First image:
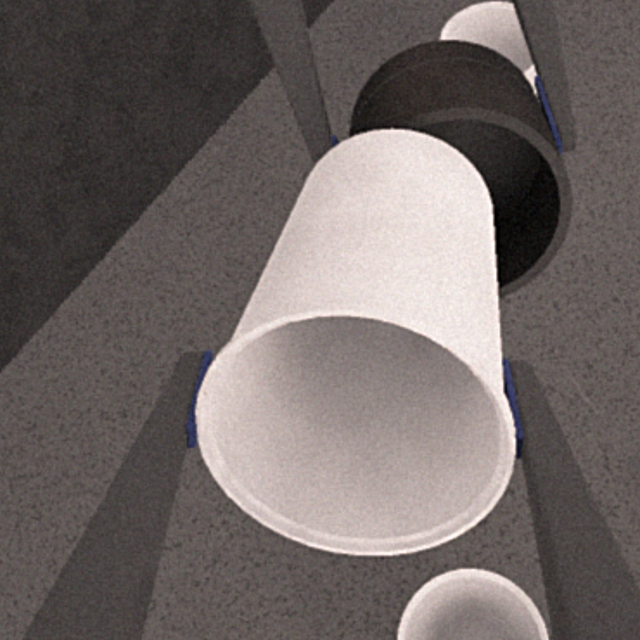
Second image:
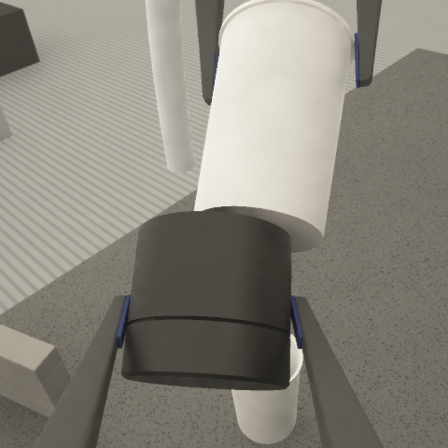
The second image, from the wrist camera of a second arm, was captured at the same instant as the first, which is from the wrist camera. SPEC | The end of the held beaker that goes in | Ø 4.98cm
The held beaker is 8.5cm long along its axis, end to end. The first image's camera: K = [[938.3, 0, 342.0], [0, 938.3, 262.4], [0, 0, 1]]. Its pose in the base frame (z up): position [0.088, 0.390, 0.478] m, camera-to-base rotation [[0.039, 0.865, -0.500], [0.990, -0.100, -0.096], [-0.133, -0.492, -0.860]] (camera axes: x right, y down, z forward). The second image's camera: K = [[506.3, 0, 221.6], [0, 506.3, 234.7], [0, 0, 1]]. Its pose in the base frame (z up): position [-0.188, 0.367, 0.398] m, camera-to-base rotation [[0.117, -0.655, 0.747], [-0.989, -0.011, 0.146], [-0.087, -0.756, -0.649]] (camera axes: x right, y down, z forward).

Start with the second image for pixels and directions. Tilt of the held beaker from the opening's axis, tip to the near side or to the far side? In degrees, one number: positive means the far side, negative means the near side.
2
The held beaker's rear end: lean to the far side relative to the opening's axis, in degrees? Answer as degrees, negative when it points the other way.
-2
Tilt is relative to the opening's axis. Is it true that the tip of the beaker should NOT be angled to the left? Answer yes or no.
yes
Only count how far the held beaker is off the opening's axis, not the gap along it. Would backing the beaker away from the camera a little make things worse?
No
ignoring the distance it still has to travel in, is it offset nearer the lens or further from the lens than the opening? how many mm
nearer the lens, 4.0 mm
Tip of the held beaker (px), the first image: [395, 218]
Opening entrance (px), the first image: [457, 213]
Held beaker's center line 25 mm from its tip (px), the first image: [385, 269]
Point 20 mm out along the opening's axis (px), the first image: [464, 252]
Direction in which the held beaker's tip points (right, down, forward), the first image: [0.14, -0.52, 0.84]
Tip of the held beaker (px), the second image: [257, 232]
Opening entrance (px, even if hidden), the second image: [215, 240]
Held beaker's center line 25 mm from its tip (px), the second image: [266, 173]
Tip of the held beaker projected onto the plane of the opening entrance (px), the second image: [256, 239]
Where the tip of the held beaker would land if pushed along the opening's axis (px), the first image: [395, 213]
